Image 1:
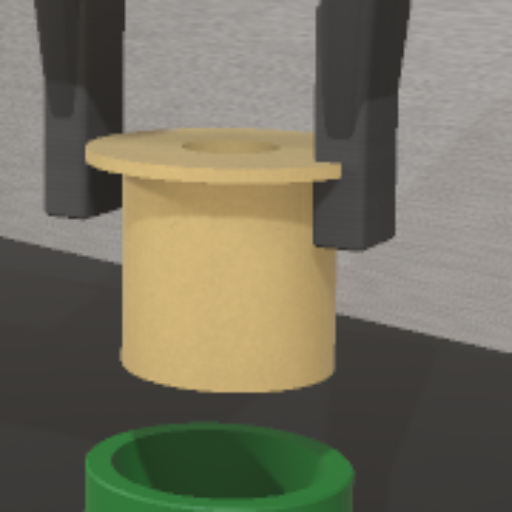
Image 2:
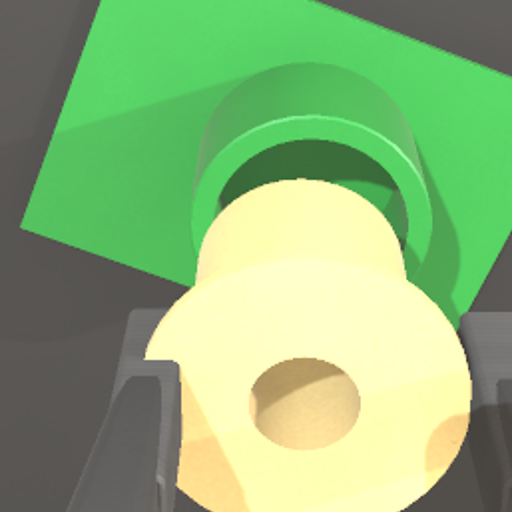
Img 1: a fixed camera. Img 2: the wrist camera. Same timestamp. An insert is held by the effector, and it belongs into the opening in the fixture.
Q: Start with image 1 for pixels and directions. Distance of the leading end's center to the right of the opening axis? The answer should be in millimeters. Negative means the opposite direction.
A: 1

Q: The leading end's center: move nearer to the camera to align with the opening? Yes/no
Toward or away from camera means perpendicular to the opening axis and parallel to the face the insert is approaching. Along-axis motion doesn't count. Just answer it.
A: No

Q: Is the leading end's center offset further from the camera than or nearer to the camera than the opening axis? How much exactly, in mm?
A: Nearer, 2 mm
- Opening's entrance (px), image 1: (217, 462)
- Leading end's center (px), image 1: (227, 362)
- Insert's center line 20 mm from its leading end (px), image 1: (229, 232)
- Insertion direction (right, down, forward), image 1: [0.01, 0.99, 0.14]
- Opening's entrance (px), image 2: (310, 228)
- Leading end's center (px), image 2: (300, 271)
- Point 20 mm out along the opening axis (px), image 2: (313, 291)
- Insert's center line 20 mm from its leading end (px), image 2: (302, 346)
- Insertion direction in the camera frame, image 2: [0.02, -0.38, 0.92]
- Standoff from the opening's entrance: 16 mm
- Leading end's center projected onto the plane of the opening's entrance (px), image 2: (298, 221)
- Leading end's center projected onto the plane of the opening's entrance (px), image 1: (225, 466)

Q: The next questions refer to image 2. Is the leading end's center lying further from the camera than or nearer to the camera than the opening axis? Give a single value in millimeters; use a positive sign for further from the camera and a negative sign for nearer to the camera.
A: -1

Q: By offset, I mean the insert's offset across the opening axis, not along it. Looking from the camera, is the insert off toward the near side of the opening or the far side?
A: Near side
